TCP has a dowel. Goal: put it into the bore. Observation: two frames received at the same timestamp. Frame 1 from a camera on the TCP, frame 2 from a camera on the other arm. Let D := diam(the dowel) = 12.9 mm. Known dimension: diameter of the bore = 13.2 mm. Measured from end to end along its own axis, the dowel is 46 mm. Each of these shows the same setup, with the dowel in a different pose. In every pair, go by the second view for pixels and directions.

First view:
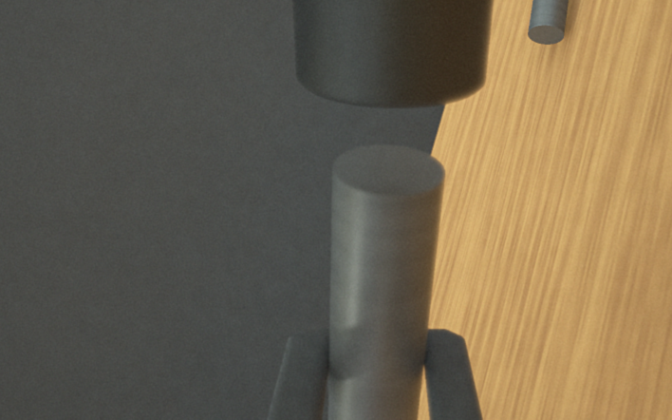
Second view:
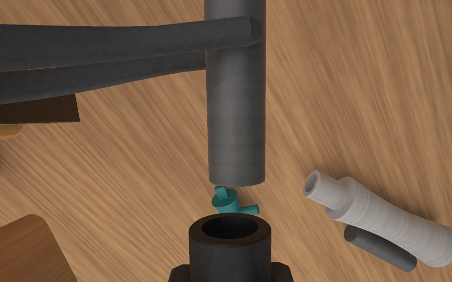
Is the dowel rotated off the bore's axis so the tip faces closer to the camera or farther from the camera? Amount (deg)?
Farther, 2 degrees

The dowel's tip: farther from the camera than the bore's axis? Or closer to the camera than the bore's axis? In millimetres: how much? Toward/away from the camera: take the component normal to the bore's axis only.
Farther, 0.1 mm

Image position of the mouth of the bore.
(229, 226)

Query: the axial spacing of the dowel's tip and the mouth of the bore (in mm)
11.3 mm

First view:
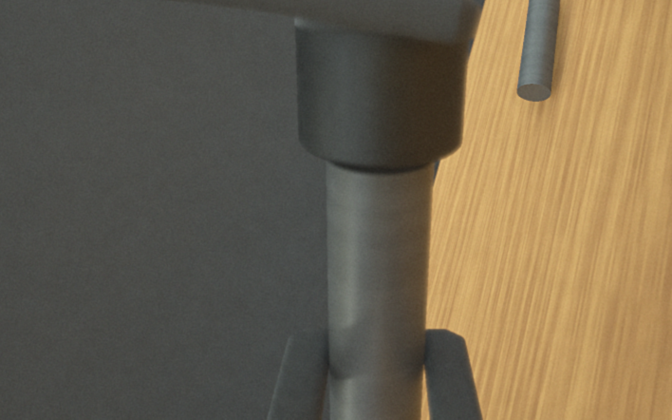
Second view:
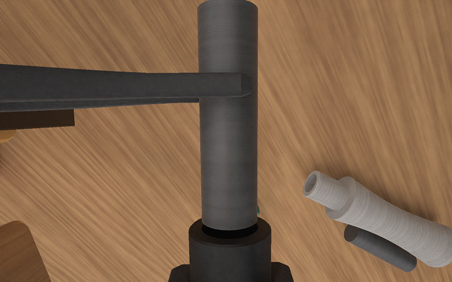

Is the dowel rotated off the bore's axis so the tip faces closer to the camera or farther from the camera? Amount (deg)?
0 degrees

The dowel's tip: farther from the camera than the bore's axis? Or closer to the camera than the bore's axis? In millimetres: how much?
0.0 mm

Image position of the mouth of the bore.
(229, 226)

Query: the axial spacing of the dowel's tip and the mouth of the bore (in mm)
1.9 mm

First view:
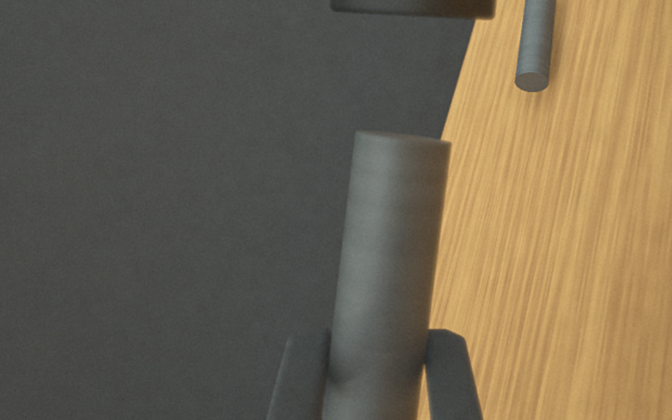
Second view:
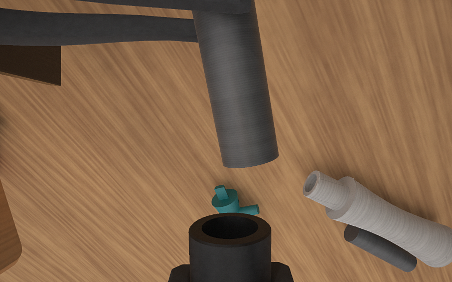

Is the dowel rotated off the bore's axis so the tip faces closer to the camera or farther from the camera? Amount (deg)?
Farther, 5 degrees

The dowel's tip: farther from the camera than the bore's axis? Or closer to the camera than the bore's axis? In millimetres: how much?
Farther, 0.4 mm

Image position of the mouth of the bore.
(229, 226)

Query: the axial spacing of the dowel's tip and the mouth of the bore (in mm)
15.8 mm

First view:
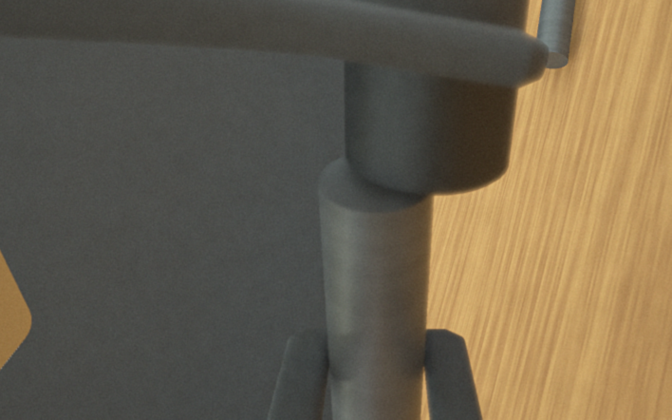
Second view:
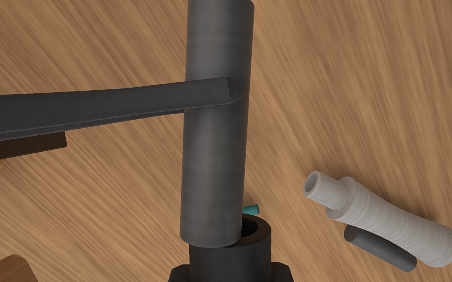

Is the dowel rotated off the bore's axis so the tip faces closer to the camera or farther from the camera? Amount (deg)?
Closer, 1 degree

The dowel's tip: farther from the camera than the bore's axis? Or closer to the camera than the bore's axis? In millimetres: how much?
Closer, 5.7 mm

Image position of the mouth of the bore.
(229, 226)

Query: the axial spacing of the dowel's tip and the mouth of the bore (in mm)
0.9 mm

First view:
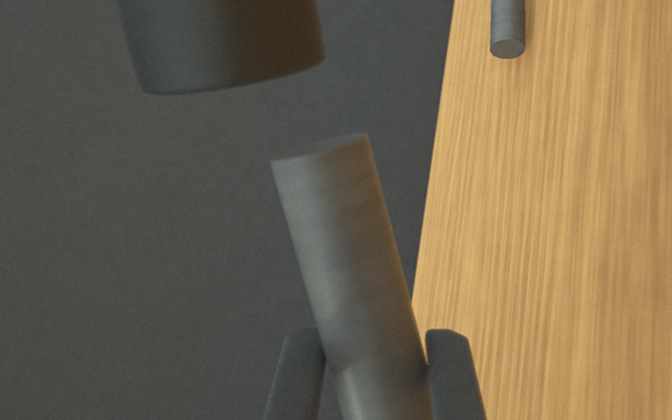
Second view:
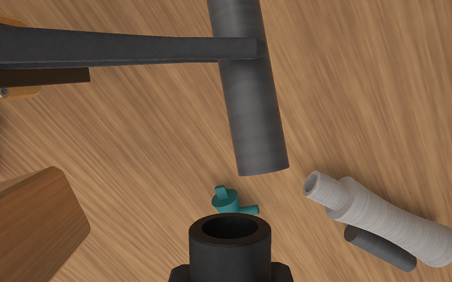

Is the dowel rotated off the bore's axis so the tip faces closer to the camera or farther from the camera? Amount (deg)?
Closer, 6 degrees

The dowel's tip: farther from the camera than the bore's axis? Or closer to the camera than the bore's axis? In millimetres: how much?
Farther, 6.2 mm

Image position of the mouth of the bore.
(229, 226)

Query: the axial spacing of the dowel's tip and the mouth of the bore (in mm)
11.9 mm
